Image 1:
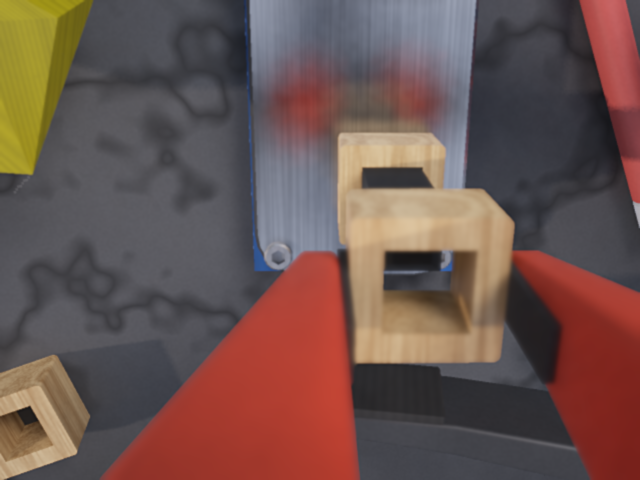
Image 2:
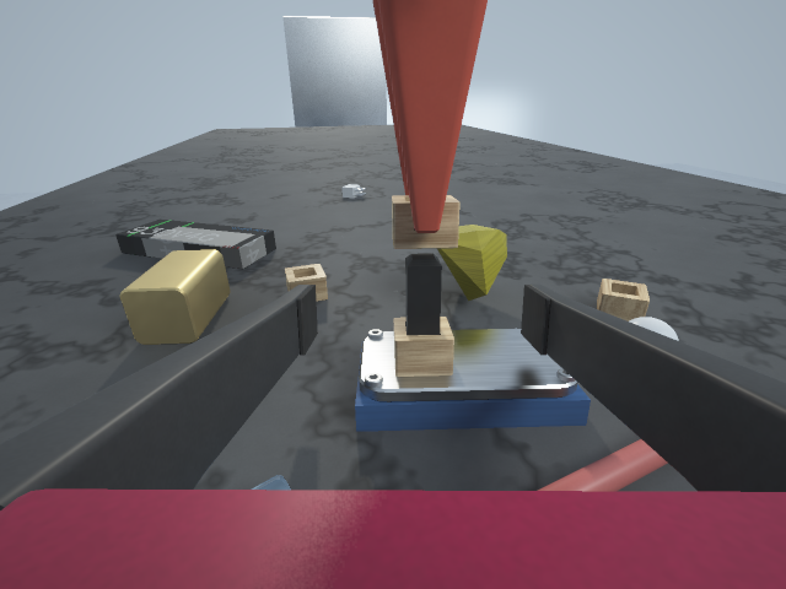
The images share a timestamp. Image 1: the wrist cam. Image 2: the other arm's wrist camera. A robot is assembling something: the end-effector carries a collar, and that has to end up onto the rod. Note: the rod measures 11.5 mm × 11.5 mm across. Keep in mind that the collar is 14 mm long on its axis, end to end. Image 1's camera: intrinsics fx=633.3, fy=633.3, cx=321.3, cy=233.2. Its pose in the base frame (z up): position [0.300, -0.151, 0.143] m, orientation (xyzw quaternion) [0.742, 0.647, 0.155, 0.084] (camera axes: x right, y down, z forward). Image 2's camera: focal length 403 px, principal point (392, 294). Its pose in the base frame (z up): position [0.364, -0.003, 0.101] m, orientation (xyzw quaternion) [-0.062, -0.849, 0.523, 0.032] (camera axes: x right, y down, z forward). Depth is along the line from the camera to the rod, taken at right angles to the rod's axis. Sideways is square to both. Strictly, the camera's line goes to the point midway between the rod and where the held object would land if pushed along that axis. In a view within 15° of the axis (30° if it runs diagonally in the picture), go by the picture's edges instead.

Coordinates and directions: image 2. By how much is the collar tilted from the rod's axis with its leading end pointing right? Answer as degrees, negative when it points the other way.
0

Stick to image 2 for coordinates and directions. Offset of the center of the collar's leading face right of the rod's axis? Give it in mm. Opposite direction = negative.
0.0

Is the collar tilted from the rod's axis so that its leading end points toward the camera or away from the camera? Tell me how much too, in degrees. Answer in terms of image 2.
0°
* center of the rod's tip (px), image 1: (408, 242)
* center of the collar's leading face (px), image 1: (413, 254)
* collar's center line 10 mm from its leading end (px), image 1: (423, 280)
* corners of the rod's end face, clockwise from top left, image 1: (385, 219), (434, 219), (431, 264), (384, 264)
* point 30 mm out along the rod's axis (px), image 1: (442, 331)
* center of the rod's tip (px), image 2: (423, 256)
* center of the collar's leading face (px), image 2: (423, 241)
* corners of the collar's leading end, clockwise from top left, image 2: (392, 236), (448, 235), (458, 248), (393, 249)
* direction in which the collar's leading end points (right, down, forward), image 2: [0.01, 0.94, 0.34]
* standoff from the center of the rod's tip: 5.1 mm
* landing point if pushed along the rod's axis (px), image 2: (422, 256)
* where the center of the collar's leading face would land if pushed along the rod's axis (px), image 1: (408, 242)
